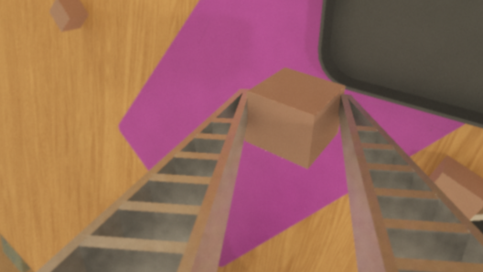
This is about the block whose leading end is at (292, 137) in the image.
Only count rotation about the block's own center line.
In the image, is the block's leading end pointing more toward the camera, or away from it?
Away
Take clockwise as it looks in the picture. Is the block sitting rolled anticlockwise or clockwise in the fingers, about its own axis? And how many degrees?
Clockwise, 28°
